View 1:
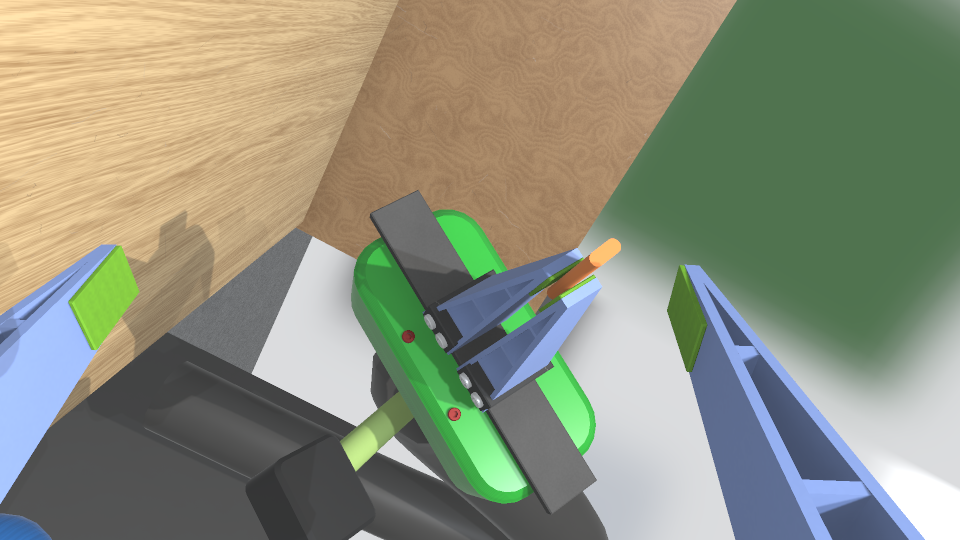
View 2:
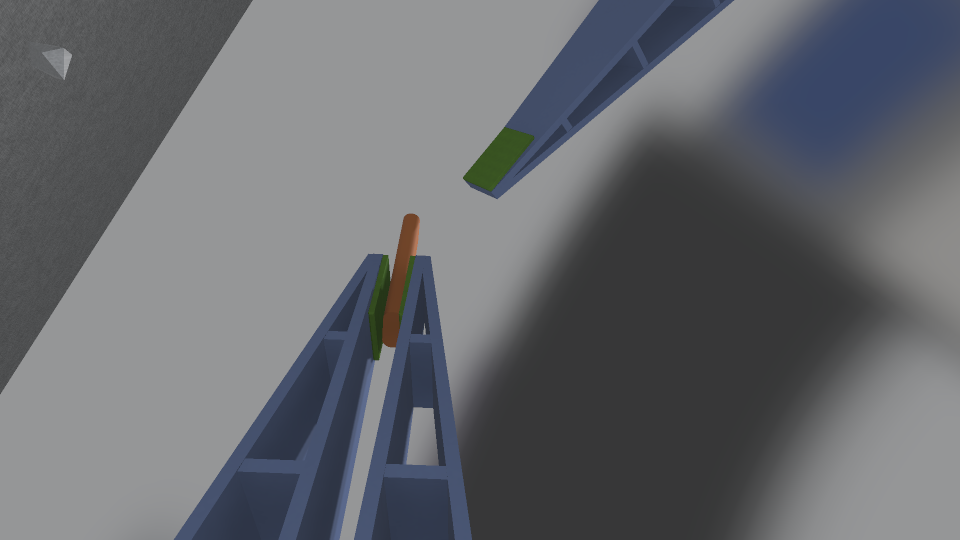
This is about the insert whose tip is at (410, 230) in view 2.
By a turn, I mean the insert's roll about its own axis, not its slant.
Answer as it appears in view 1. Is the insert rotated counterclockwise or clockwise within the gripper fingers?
counterclockwise
